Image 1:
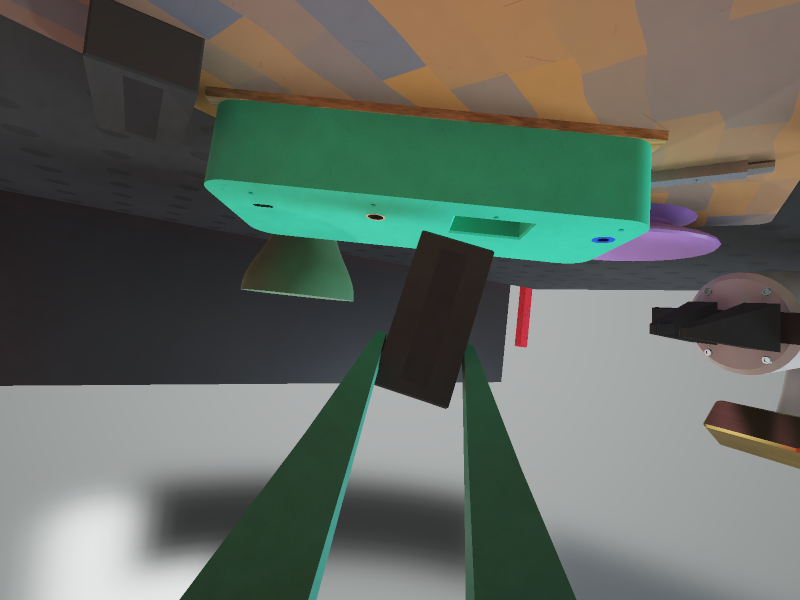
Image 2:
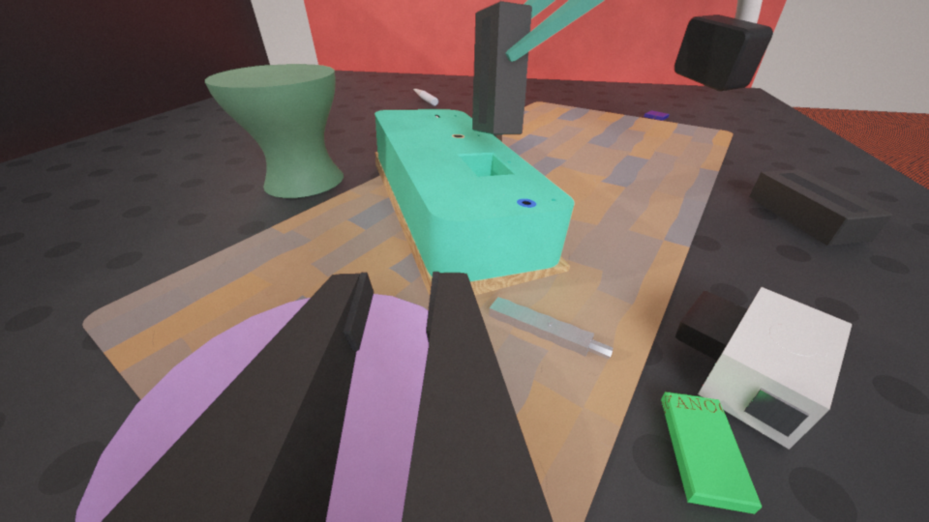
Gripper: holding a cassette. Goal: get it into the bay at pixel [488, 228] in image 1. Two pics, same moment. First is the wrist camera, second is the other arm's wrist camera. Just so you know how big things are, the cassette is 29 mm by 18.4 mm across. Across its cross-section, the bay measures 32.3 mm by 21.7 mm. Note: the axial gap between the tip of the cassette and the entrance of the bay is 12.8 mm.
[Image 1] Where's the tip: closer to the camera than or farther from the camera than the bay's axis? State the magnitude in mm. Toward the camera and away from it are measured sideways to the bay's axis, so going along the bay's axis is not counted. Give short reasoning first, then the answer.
Image 1: tip at (456, 246), bay at (488, 228)
Image 2: tip at (496, 132), bay at (486, 163)
Let g be the gap along the axis, d the offset away from image 1's camera, and s the offset to the right in image 1
s ≈ -12.9 mm
In image 1 it looks 7.9 mm out along the axis: 0.95 g + 0.31 d + 0.01 s = 7.9
In image 2 it looks 3.9 mm across the axis (right is positive): -0.84 d + 0.55 s = 3.9
Solving: g = 12.7 mm, d = -13.1 mm
Answer: closer, 13.1 mm
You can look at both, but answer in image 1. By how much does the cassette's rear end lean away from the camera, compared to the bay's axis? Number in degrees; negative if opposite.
-3
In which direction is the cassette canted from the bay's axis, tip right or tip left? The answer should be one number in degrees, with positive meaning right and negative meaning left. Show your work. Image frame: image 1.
Tip at (456, 246)
50 mm back along its center line: (419, 365)
If it were straight, that would be at (445, 370)
The difference has a component of 25.8 px left
At about 2.57 px/mm, that's 25.8 / 2.57 = 10.0 mm
Its rear end leans asin(10.0 / 50) = 12° that way, so its tip points right
Answer: 12
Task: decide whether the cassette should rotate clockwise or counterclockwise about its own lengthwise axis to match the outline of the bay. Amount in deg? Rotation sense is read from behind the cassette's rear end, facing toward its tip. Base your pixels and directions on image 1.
clockwise, 3°
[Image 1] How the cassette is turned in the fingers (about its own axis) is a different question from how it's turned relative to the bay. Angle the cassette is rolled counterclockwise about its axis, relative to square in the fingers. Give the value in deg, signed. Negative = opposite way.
0
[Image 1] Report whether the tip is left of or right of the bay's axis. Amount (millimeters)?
left, 12.9 mm
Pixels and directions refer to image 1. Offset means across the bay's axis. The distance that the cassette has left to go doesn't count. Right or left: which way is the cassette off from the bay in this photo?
It's off to the left.
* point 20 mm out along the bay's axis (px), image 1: (485, 273)
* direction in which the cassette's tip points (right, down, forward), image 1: [0.31, -0.94, 0.15]
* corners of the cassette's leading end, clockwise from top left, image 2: (473, 130), (498, 130), (520, 134), (493, 134)
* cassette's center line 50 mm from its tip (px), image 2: (501, 34)
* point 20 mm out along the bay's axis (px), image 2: (490, 127)
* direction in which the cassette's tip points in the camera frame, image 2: [-0.03, 0.92, 0.38]
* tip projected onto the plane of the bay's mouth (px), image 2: (493, 153)
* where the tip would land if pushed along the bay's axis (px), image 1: (458, 216)
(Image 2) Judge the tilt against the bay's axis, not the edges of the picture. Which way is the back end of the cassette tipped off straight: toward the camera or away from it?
The back end is tipped away from the camera.
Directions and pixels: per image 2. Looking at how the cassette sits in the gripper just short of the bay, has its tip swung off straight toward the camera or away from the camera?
Its tip has swung 11° toward the camera.
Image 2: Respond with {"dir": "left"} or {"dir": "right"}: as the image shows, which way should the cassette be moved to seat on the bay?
{"dir": "left"}
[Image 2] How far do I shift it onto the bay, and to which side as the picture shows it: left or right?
3.7 mm to the left
